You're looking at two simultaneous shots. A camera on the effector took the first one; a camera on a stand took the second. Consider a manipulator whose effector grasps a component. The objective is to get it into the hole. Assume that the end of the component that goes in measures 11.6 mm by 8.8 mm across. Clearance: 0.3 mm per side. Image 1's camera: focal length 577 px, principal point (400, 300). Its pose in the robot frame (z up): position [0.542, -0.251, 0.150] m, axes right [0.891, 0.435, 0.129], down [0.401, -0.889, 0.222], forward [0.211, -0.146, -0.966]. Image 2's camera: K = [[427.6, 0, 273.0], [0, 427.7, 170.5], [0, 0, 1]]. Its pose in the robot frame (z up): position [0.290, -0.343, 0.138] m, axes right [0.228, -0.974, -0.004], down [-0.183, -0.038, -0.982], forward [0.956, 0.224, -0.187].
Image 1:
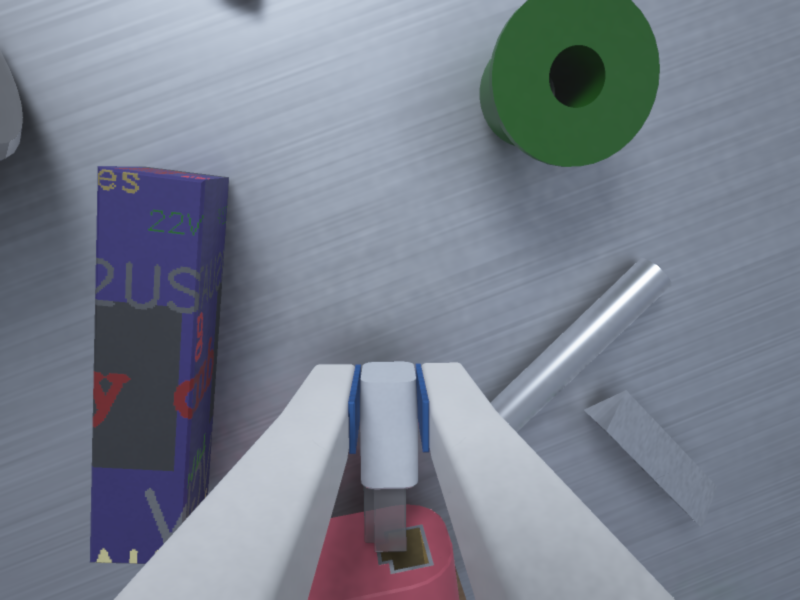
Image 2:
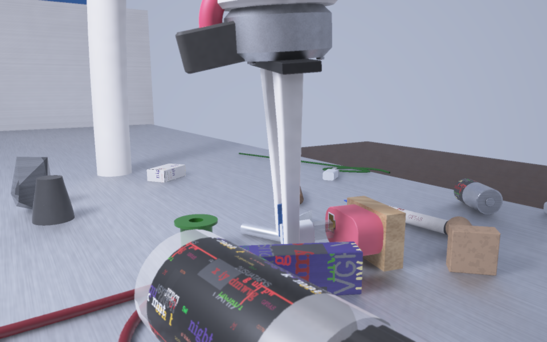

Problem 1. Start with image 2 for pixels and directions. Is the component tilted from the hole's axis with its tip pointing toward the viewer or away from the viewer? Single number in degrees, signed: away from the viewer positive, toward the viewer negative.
-9
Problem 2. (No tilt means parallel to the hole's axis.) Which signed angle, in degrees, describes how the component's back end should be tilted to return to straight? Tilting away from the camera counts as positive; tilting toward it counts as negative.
-9°
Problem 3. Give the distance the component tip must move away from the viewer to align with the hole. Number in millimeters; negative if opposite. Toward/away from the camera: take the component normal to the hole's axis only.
1.8
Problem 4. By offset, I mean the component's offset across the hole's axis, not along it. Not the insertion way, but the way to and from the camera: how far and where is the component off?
1.8 mm too close to the camera
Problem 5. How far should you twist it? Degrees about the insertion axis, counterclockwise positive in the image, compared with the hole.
+6
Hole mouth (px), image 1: (407, 547)
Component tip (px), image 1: (390, 536)
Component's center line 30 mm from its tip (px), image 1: (388, 405)
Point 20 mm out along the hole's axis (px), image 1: (395, 464)
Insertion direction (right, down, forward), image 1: [0.13, 0.96, 0.24]
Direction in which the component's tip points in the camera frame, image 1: [0.01, 0.99, 0.15]
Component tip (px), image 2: (331, 228)
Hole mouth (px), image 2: (331, 222)
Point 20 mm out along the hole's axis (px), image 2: (306, 225)
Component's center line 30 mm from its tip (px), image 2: (291, 234)
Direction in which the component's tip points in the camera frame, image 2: [0.97, -0.12, 0.20]
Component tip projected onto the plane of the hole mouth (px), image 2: (333, 228)
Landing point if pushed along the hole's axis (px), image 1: (391, 540)
